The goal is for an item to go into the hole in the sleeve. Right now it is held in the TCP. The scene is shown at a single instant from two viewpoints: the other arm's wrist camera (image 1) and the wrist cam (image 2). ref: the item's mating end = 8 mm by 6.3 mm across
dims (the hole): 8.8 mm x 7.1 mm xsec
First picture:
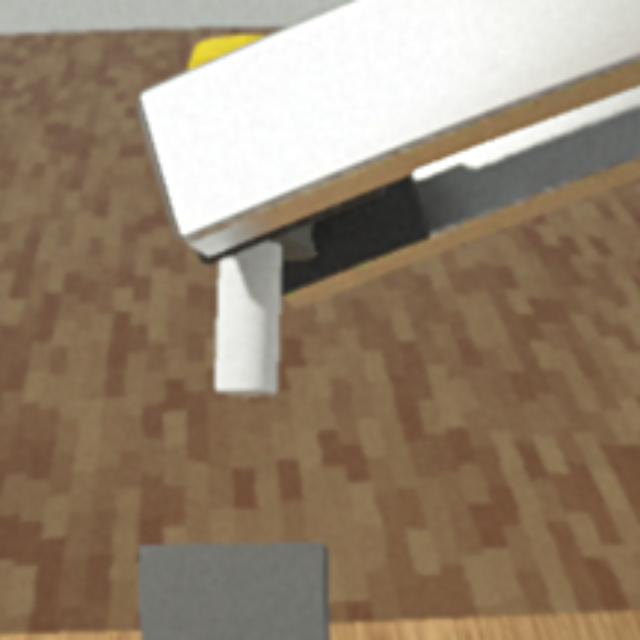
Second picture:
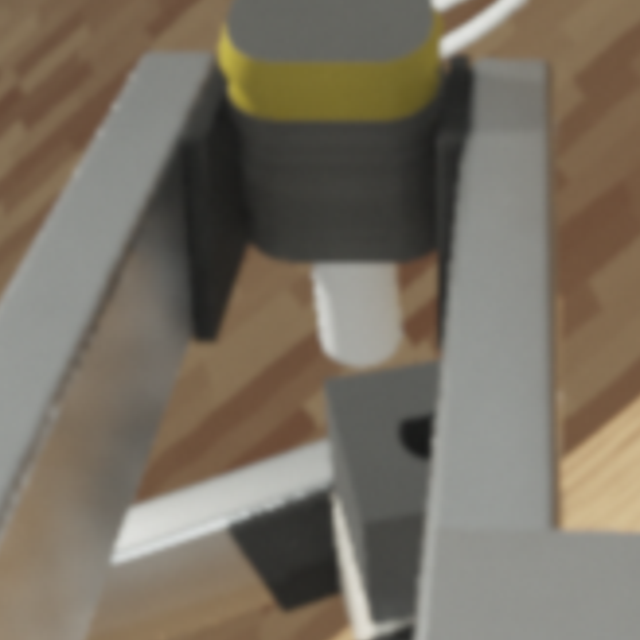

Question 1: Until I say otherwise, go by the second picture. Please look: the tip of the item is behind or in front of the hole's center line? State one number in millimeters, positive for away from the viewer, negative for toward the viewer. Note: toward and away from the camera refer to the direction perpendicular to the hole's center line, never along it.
-2.9
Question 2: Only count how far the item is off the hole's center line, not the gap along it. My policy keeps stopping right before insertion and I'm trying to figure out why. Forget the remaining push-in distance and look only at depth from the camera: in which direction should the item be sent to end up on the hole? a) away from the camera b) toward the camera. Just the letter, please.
a
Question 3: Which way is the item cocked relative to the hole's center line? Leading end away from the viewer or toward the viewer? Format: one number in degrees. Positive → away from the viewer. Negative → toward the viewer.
2.5
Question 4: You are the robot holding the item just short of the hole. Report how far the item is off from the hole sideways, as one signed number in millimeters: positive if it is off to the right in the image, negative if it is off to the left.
-7.6 mm
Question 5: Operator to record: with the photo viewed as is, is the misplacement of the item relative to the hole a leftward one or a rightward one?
Leftward
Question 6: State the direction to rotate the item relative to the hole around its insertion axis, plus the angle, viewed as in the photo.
counterclockwise, 15.8°
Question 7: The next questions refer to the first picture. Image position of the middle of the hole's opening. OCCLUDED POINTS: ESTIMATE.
(239, 547)
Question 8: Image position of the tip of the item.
(243, 392)
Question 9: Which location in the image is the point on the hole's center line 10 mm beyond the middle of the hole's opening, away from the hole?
(238, 467)
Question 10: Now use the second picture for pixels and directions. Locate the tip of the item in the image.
(362, 338)
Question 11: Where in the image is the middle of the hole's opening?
(439, 431)
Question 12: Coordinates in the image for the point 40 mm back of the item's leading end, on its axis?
(331, 37)
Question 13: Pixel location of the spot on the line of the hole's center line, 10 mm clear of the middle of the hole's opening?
(437, 370)
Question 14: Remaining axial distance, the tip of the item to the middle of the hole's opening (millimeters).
18.3 mm
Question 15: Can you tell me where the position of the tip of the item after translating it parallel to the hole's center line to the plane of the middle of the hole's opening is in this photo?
(369, 453)
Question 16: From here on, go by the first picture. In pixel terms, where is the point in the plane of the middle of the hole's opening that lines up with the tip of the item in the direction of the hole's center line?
(244, 544)
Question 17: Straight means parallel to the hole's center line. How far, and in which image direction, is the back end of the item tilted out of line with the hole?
2.0° to the right
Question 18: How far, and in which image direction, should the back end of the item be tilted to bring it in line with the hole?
2.0° to the left
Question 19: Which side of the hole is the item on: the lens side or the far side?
the lens side
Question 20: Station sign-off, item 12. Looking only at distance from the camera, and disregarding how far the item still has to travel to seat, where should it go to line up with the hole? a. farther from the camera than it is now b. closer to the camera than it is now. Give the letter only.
a
